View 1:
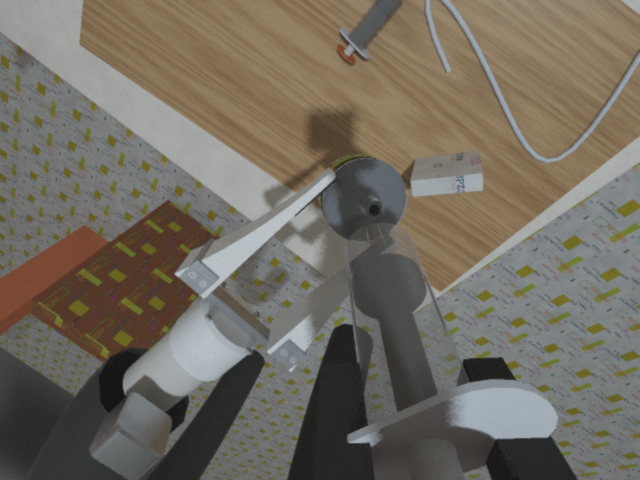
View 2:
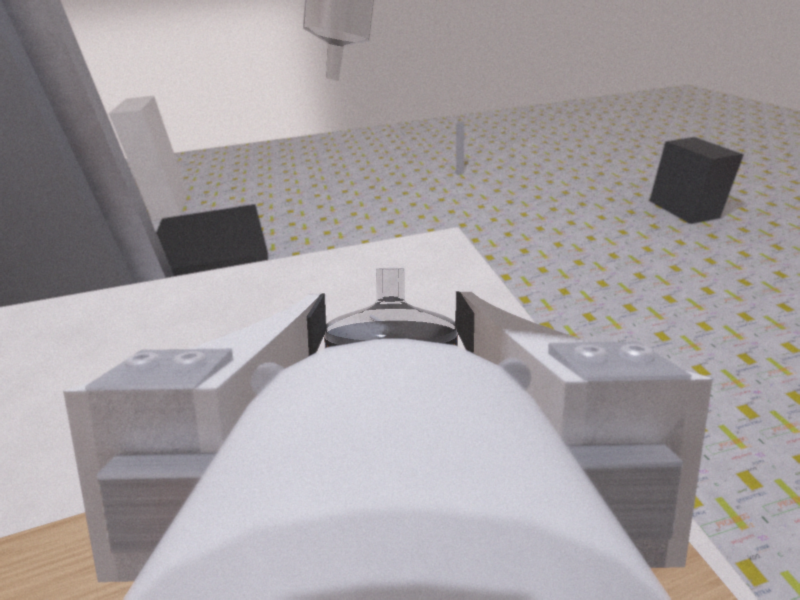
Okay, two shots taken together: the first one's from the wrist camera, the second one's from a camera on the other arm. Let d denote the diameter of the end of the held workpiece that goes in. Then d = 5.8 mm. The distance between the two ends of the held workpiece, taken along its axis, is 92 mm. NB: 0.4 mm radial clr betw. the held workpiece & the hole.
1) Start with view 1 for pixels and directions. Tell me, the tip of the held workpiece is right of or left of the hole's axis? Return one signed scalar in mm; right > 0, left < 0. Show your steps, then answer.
Tip at (372, 228), hole at (374, 210)
Gap along the axis ≈ 68.9 mm
Pushed straight in, it lands at (342, 193)
Its miss has a component of 33.3 px left
Scale that way ≈ 1.79 px/mm
Offset = 33.3 / 1.79 = 18.6 mm
So: -18.6
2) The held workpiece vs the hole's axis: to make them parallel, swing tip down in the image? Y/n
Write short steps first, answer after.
Tip at (372, 228)
50 mm back along its center line: (400, 336)
If it were straight, that would be at (423, 287)
The difference has a component of 53.3 px down in the image
At about 3.67 px/mm, that's 53.3 / 3.67 = 14.5 mm
Its tail end leans asin(14.5 / 50) = 17° that way, so its tip points up in the image
So: Yes
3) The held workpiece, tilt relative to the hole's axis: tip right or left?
Right
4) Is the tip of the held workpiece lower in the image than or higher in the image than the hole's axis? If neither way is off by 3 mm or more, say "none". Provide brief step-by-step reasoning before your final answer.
Tip at (372, 228), hole at (374, 210)
Gap along the axis ≈ 68.9 mm
Pushed straight in, it lands at (342, 193)
Its miss has a component of 17.5 px up in the image
Scale that way ≈ 1.78 px/mm
Offset = 17.5 / 1.78 = 9.8 mm
So: Higher
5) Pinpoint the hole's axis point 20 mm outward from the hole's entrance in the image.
(384, 219)
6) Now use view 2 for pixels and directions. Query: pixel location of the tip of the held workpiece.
(332, 79)
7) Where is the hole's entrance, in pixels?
(390, 268)
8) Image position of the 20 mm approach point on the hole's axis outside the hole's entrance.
(389, 217)
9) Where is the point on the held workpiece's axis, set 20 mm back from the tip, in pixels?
(338, 16)
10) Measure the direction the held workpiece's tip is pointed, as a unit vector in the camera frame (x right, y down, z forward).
[-0.16, 0.92, 0.36]
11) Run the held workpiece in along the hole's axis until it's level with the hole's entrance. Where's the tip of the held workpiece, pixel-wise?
(337, 270)
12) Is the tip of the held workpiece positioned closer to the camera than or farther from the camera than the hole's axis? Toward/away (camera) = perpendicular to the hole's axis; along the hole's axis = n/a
Closer
